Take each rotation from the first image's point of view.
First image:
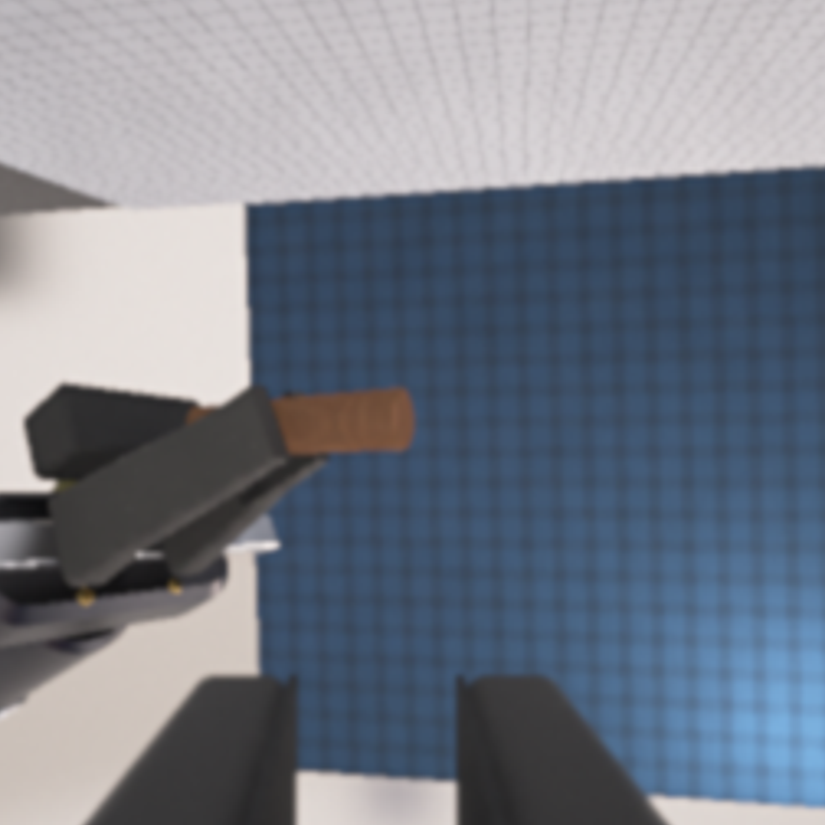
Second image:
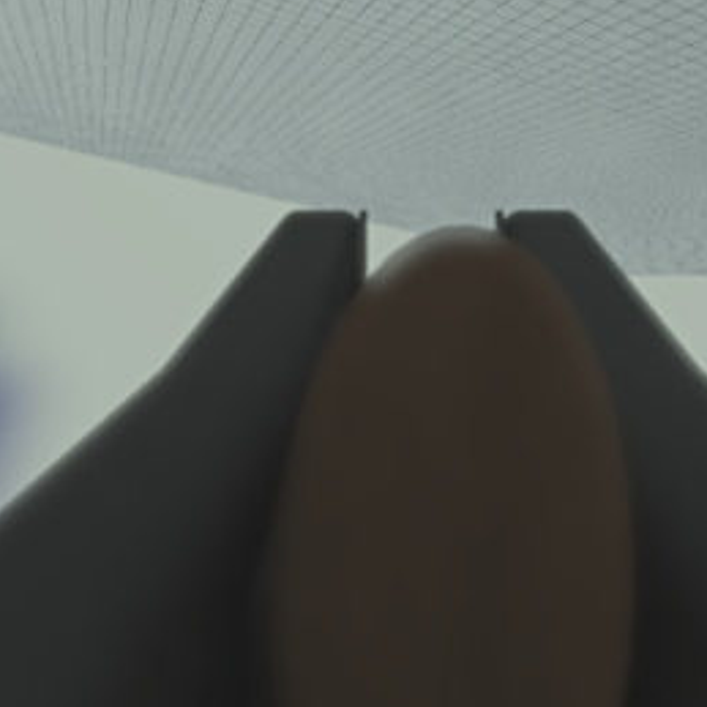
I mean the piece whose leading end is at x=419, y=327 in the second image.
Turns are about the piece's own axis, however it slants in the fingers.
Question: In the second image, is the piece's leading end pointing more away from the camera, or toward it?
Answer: Away
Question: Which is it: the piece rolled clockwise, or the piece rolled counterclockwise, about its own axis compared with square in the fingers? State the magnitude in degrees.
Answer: Counterclockwise, 5°
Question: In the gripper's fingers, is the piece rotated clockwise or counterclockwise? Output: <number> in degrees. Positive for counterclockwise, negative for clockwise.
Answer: 5
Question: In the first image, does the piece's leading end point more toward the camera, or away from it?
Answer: Toward
